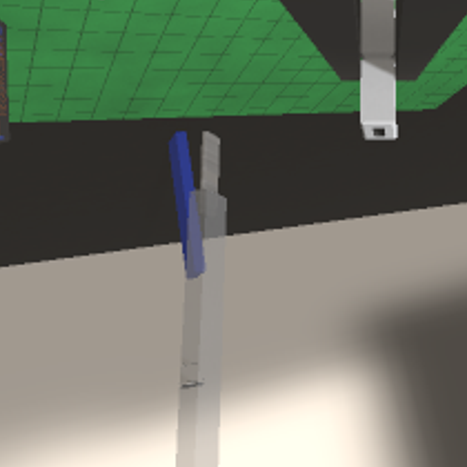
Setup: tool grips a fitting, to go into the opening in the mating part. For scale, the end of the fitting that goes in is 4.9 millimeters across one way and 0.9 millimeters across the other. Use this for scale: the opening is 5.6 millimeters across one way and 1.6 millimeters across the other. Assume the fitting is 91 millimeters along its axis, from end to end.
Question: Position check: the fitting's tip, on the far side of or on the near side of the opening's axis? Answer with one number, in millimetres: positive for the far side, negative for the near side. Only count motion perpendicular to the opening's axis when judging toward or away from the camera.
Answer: 4.5
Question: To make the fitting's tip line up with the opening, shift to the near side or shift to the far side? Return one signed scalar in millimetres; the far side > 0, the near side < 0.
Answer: -4.5
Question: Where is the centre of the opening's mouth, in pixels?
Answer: (379, 132)
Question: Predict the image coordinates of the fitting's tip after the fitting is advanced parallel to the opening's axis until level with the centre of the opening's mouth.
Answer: (211, 133)
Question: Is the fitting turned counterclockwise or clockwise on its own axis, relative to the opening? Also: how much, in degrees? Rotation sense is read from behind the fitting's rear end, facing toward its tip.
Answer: Can't tell exactly from this view: probably between 12° clockwise and 21° counterclockwise. I'd look again from closer, or from another side.
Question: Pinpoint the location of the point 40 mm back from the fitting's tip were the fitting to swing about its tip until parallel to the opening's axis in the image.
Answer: (184, 421)
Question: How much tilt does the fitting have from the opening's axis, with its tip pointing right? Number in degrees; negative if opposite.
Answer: -3
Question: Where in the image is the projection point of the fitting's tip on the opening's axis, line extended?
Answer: (379, 133)
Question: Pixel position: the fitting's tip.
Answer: (211, 135)
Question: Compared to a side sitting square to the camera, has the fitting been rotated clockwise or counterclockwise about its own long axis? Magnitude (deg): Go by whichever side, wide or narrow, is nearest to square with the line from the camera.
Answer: Can't tell exactly from this view: probably between 13° counterclockwise and 45° counterclockwise. I'd look again from closer, or from another side.
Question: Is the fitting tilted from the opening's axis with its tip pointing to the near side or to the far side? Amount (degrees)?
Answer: Far side, 2°
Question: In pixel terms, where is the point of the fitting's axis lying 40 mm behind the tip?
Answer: (199, 422)
